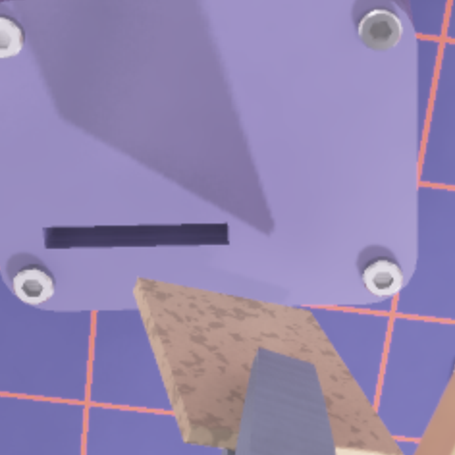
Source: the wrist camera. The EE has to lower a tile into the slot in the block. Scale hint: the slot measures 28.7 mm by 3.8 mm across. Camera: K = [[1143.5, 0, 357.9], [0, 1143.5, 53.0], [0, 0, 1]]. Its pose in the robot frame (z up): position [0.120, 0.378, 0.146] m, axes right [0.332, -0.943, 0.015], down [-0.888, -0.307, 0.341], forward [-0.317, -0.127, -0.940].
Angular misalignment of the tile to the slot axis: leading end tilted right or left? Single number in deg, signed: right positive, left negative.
-16
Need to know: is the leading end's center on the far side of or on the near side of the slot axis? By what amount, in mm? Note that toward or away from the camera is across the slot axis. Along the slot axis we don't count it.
1 mm to the far side
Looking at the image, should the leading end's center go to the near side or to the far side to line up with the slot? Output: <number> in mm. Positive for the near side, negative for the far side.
+1
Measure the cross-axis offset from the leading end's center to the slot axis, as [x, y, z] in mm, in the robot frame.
[-0.3, 15.2, 0.0]
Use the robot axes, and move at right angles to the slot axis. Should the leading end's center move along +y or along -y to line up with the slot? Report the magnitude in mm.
15 mm +y
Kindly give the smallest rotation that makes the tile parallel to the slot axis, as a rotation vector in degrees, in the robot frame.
[-15, -11, 0]
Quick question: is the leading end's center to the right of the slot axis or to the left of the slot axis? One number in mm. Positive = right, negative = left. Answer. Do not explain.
+15
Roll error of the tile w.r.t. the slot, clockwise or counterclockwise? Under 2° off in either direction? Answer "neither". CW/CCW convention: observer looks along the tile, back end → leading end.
Clockwise
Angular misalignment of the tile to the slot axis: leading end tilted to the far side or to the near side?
Far side
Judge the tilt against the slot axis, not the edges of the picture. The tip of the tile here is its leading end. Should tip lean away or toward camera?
toward
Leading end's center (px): (223, 300)
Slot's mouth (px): (136, 235)
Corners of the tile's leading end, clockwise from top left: (137, 276), (309, 309), (304, 323), (132, 291)
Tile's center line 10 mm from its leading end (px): (239, 331)
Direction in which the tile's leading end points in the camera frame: [-0.32, -0.23, 0.92]
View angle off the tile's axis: 28°
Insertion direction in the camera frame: [-0.02, -0.34, 0.94]
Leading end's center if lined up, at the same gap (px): (123, 273)
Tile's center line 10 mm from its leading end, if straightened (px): (216, 339)
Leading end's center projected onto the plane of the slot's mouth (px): (230, 262)
